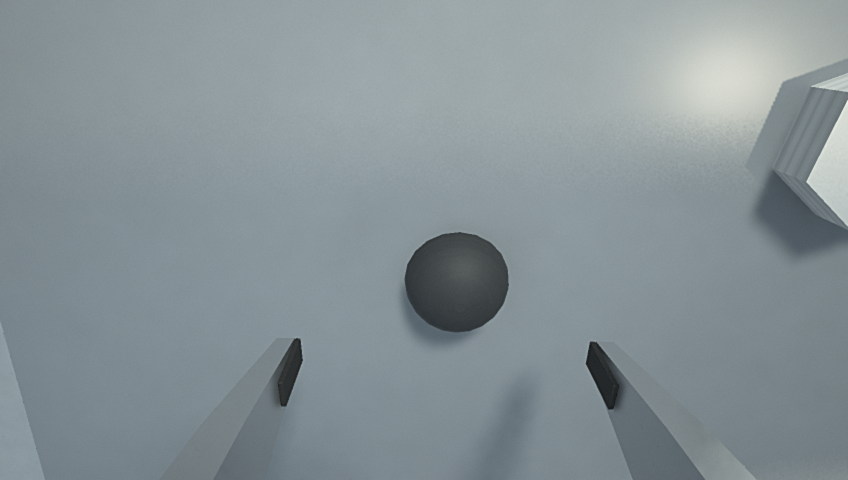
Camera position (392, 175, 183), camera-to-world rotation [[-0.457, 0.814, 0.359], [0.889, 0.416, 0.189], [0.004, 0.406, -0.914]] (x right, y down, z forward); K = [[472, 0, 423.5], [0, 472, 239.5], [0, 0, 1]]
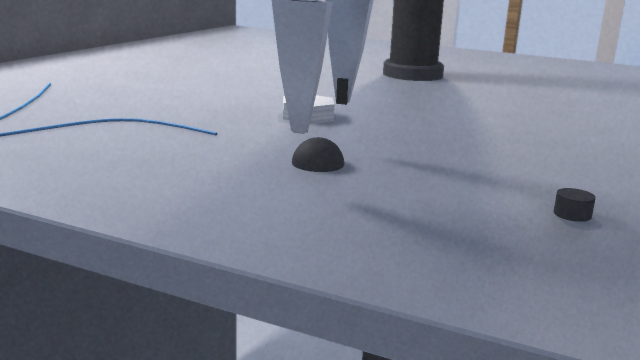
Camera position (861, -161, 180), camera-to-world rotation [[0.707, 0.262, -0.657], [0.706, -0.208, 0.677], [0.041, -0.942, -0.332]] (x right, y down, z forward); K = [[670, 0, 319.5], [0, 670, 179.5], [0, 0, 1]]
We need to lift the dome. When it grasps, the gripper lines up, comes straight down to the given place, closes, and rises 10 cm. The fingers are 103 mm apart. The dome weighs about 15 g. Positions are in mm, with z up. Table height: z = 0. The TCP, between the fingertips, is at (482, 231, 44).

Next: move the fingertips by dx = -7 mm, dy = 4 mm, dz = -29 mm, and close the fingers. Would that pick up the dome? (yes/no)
no

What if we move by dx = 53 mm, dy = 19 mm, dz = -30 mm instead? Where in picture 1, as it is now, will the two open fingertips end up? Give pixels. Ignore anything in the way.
(313, 408) and (534, 410)

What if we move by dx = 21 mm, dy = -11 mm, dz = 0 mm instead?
(252, 379) and (529, 382)

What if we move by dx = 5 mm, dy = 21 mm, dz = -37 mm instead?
(361, 323) and (593, 326)
